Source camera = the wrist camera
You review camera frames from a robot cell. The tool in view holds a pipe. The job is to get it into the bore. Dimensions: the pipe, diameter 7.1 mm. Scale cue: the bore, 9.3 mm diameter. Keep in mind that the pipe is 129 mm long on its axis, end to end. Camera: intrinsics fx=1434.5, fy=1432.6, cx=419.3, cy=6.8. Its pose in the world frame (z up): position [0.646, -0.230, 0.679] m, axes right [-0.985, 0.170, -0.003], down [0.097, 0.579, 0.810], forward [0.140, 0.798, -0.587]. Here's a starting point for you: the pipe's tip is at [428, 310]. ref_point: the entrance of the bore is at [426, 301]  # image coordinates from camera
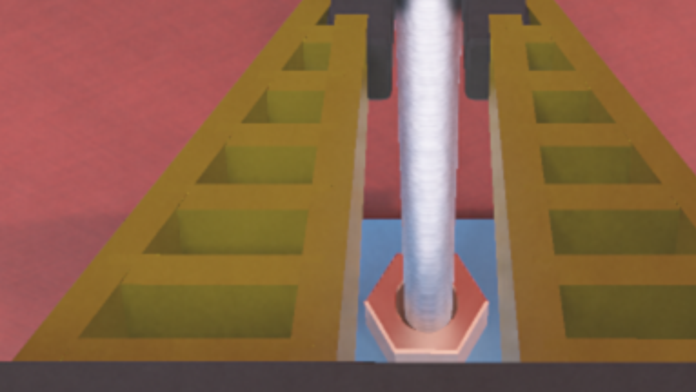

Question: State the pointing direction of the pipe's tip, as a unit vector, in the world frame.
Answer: [0.17, 0.99, 0.00]

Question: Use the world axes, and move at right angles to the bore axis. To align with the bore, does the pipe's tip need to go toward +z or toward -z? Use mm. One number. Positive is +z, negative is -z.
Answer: -2

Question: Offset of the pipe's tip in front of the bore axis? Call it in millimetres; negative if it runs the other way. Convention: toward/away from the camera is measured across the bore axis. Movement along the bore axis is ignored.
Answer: 2

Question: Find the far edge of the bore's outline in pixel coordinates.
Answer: [426, 273]

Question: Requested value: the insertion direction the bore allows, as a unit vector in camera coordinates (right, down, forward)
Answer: [0.00, 0.59, 0.81]

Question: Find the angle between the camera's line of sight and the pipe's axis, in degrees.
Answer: 24

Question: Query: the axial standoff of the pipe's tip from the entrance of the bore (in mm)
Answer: 0

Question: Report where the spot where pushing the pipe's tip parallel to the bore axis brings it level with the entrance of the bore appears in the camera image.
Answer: [428, 311]
